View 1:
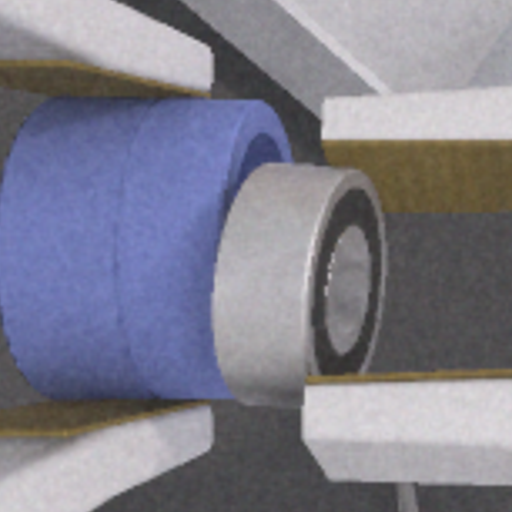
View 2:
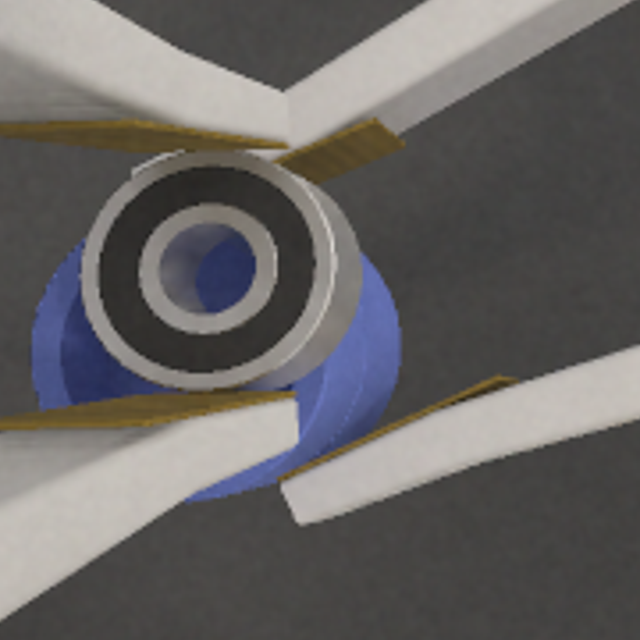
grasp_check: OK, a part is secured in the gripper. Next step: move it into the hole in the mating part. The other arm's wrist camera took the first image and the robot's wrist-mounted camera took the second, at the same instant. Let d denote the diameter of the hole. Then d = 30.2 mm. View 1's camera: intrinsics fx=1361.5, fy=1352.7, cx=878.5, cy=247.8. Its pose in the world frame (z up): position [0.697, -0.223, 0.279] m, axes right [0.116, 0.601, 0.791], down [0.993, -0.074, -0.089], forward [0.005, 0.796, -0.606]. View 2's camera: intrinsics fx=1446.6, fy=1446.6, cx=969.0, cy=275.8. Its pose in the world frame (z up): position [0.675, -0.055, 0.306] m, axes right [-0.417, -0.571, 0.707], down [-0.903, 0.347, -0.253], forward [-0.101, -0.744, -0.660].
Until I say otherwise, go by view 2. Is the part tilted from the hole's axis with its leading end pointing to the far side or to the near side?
far side
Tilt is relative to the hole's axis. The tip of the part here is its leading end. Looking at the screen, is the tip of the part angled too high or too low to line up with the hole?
Too low
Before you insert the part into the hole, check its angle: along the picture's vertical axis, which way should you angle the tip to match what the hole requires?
Up
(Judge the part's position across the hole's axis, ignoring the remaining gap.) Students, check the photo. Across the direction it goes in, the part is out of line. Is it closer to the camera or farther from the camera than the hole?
Closer
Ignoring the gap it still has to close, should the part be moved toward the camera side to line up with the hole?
No
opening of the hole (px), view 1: [264, 249]
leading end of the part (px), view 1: [265, 283]
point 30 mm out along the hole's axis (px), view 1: [506, 250]
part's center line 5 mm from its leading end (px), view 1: [308, 286]
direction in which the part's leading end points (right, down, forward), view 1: [-0.99, -0.08, -0.06]
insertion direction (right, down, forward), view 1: [-0.98, -0.01, -0.18]
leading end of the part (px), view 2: [242, 279]
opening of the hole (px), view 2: [179, 352]
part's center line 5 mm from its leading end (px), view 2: [225, 274]
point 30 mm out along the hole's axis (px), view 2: [27, 359]
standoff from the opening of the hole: 3 mm
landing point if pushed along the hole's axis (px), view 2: [254, 280]
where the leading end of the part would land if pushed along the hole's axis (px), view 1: [236, 283]
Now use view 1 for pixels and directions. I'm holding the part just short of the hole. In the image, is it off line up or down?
down
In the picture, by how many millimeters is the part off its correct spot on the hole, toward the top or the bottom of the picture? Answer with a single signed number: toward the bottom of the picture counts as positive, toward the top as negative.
+4 mm
